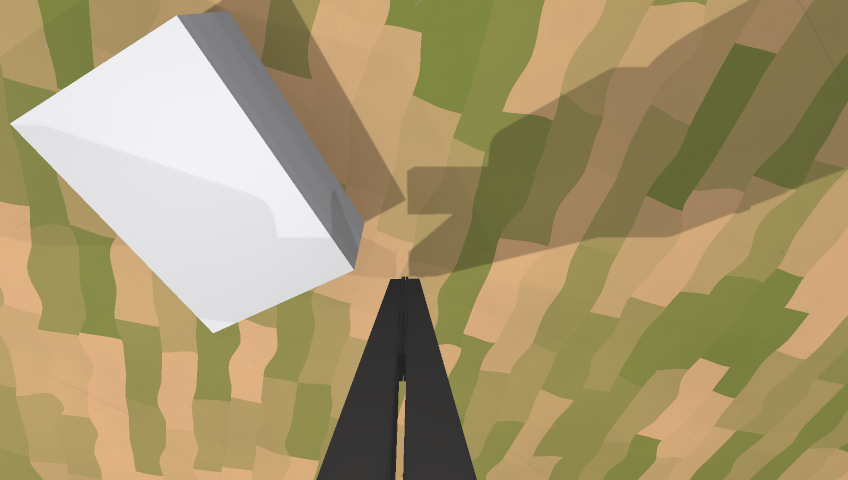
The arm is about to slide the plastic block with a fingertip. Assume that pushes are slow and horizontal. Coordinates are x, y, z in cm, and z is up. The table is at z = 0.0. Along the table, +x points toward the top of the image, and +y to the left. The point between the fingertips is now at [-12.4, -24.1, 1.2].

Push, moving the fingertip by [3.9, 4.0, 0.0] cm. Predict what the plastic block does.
It slides, and turns counterclockwise by about 10° (seen from above).

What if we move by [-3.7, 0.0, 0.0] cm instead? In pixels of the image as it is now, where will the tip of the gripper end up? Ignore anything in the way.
[407, 362]

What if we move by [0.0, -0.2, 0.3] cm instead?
[410, 294]

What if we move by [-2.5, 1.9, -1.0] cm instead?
[360, 324]
